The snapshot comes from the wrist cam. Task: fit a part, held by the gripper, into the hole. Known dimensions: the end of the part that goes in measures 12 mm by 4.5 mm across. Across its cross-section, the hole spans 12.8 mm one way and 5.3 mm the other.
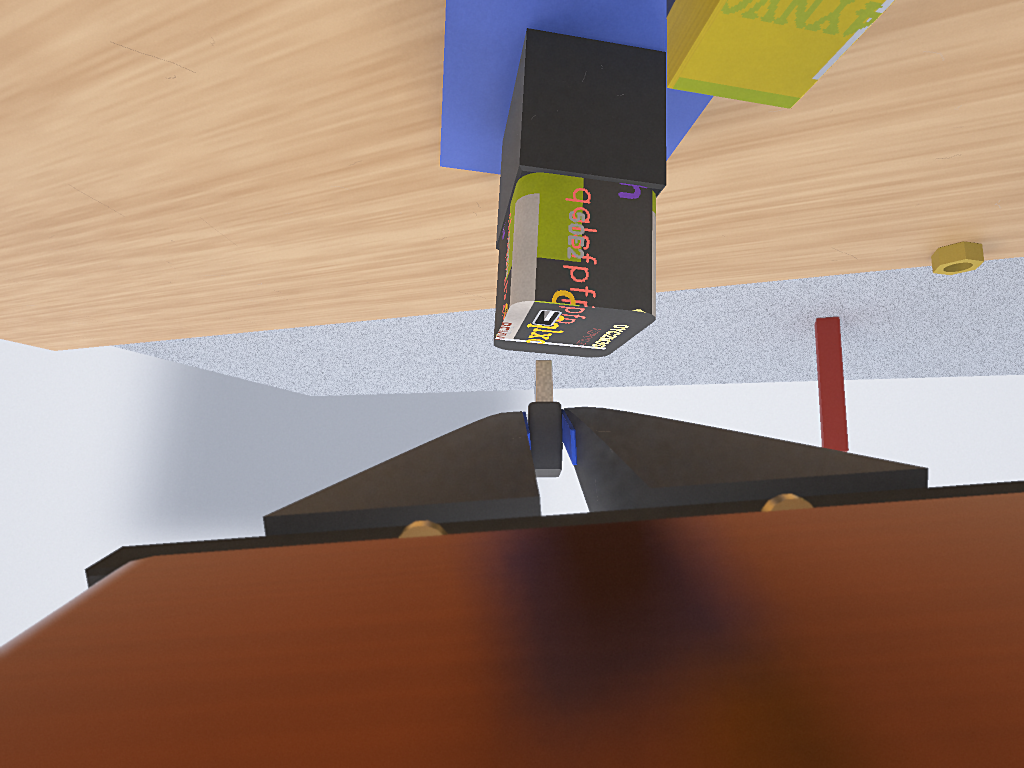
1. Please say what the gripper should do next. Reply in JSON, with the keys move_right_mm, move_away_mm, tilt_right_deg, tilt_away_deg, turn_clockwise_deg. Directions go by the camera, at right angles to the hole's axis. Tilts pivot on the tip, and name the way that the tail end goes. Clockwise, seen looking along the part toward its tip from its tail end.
{"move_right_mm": 0.5, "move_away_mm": 7.9, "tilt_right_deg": -4, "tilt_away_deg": 8, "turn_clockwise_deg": 9}
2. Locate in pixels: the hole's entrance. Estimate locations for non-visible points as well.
[546, 318]
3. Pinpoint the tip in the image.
[542, 367]
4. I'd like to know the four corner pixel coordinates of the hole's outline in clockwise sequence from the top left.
[542, 310], [560, 312], [550, 325], [533, 323]
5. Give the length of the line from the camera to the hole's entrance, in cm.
16.5 cm
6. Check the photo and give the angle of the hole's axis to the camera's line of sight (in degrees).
72°
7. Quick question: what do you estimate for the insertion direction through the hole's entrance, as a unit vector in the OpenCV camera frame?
[0.05, -0.98, 0.20]
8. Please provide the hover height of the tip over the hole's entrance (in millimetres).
17.1 mm
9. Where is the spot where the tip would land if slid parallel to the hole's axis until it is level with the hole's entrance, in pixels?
[545, 309]
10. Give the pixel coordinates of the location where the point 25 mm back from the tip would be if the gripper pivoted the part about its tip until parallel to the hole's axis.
[538, 457]
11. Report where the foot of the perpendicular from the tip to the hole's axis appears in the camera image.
[544, 373]
